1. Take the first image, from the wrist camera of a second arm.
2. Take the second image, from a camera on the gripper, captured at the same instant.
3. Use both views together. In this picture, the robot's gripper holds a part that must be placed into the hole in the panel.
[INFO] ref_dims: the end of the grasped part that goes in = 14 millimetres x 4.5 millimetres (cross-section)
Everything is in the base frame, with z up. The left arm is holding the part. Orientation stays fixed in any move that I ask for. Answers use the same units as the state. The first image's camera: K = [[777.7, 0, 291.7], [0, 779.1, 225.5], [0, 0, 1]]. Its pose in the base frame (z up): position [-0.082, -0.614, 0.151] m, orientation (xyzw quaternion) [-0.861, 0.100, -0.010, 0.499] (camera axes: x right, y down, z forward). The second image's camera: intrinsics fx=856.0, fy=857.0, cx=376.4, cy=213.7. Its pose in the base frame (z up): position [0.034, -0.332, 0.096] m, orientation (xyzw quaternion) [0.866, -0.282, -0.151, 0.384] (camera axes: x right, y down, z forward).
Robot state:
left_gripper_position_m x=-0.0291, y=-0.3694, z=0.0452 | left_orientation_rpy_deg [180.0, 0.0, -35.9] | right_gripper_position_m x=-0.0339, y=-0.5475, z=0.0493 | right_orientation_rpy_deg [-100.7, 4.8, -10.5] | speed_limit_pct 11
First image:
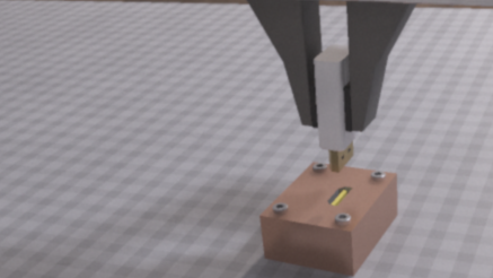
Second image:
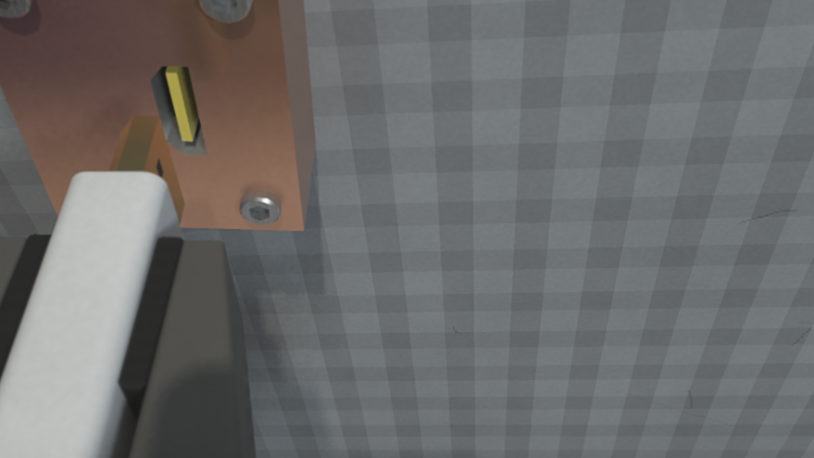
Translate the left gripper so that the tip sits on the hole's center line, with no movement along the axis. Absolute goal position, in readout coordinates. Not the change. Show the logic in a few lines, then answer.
Now at x=-0.0291, y=-0.3694, z=0.0452
Move by x=-0.0018, y=-0.0024, z=0.0000
x: -0.0291 - 0.0018 = -0.0309
y: -0.3694 - 0.0024 = -0.3718
z: 0.0452 + 0.0000 = 0.0452
So: x=-0.0309, y=-0.3718, z=0.0452

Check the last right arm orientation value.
[-100.7, 4.8, -10.5]
